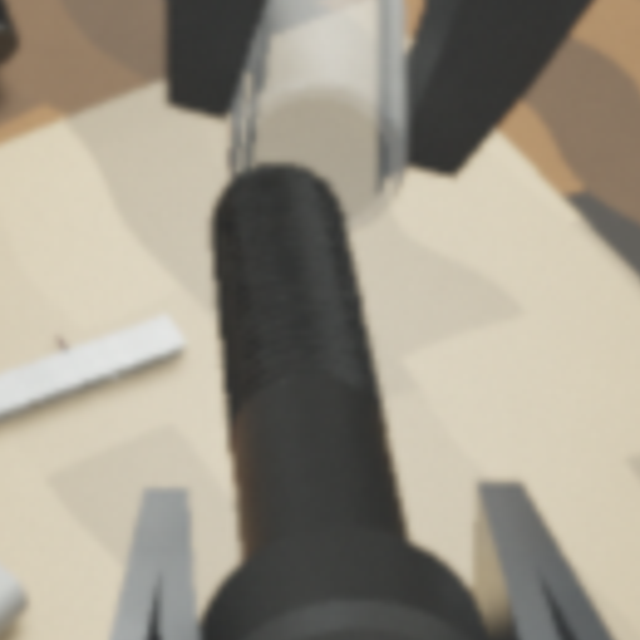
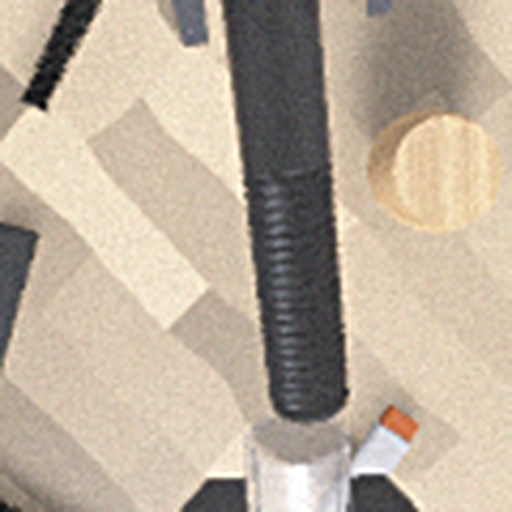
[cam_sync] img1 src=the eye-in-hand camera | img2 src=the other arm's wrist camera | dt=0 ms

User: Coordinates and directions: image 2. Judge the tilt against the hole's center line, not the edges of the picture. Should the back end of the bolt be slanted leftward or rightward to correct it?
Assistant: It should be slanted rightward.
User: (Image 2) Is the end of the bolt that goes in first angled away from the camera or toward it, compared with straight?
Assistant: away
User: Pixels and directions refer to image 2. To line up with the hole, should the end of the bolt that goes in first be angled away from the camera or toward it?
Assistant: toward
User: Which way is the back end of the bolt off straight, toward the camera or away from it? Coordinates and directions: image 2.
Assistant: Toward the camera, by 6°.
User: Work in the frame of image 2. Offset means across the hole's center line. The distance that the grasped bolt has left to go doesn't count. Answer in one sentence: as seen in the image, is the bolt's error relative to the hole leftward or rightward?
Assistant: Its error is rightward.
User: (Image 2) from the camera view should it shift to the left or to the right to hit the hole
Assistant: to the left
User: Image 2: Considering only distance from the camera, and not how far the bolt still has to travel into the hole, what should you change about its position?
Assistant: Move it closer to the camera
